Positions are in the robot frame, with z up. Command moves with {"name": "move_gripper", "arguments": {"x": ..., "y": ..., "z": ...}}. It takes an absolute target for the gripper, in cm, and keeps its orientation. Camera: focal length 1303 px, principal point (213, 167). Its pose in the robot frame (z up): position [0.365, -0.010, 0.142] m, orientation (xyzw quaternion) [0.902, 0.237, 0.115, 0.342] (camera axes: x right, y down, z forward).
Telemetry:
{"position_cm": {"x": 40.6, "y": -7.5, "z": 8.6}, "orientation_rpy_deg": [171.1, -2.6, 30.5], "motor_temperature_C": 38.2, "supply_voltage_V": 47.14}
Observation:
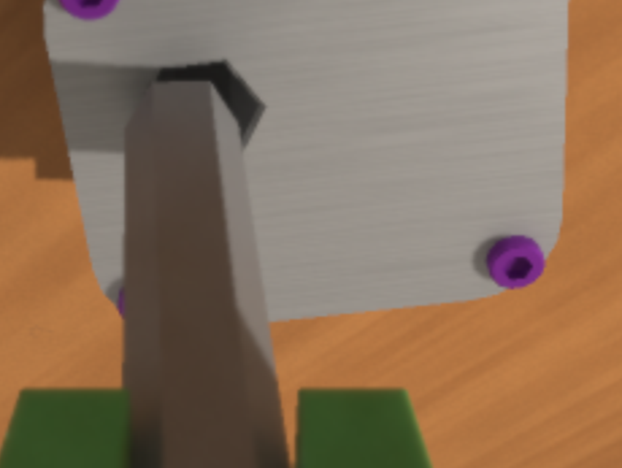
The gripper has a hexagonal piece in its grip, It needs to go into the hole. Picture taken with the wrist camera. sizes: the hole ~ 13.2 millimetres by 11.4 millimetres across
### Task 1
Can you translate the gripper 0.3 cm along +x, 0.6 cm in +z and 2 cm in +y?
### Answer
{"name": "move_gripper", "arguments": {"x": 40.9, "y": -5.5, "z": 9.2}}
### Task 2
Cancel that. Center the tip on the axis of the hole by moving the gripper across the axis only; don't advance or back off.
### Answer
{"name": "move_gripper", "arguments": {"x": 40.8, "y": -7.4, "z": 8.6}}
